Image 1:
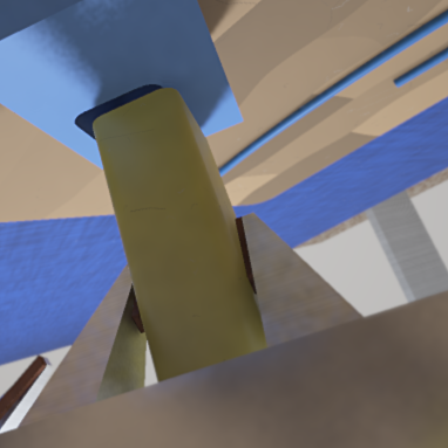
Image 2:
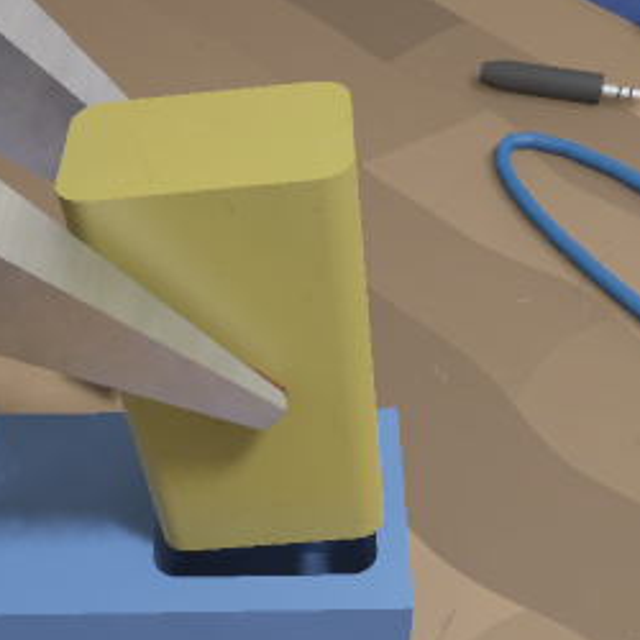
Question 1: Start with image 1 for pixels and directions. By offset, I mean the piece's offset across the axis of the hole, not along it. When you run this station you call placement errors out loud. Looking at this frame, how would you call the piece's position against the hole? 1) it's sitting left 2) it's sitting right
2
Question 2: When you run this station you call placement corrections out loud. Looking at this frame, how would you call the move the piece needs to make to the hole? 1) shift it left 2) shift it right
1
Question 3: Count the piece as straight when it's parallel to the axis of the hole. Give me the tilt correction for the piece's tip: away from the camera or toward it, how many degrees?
Toward the camera, 5°
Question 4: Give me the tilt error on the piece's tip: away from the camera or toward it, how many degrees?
Away from the camera, 5°
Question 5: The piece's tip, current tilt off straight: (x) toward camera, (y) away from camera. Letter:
y
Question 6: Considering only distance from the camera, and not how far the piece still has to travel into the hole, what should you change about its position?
Move it closer to the camera
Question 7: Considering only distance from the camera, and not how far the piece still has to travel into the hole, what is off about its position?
It is too far from the camera
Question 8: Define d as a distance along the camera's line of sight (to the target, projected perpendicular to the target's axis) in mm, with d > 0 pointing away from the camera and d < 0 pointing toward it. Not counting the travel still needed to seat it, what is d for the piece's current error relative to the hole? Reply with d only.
1
